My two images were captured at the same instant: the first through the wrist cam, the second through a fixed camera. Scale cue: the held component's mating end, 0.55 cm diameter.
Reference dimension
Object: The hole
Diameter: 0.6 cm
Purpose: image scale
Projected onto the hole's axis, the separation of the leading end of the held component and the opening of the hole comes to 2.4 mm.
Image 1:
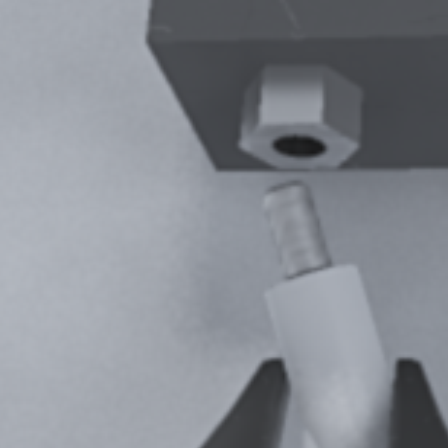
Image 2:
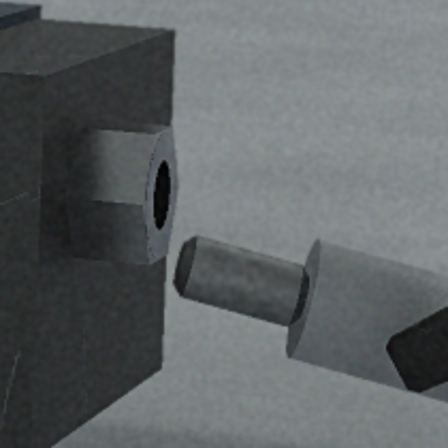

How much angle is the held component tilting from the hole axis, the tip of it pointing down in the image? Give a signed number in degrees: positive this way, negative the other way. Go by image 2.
-10
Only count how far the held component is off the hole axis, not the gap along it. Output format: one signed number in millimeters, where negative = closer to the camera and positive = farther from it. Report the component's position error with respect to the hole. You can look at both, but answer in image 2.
-1.7
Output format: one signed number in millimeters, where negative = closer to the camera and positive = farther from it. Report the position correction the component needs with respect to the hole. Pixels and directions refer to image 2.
1.7
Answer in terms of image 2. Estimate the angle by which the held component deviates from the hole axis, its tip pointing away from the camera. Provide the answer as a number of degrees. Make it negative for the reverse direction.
-19
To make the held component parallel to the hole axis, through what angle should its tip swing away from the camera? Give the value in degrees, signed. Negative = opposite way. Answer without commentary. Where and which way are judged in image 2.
+19
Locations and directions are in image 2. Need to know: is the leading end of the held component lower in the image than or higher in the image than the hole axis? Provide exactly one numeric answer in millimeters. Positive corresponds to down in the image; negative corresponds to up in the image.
+5.7
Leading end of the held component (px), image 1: [283, 186]
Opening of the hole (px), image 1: [299, 146]
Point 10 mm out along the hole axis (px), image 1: [293, 232]
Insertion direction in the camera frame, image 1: [0.02, -0.92, 0.40]
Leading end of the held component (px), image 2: [179, 263]
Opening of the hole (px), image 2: [161, 195]
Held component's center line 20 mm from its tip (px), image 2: [405, 327]
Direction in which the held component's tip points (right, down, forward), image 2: [-0.96, -0.26, 0.06]
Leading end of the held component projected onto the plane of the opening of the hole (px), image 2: [151, 260]
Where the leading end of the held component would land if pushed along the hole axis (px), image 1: [284, 167]
